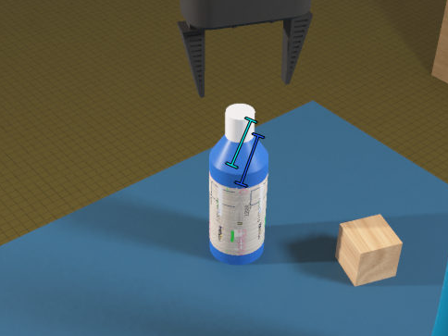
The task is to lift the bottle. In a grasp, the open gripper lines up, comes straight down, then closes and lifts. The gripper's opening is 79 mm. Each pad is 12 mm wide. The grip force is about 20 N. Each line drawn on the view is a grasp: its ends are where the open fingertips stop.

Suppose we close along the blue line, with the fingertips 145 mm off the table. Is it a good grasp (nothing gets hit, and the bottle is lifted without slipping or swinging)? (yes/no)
no
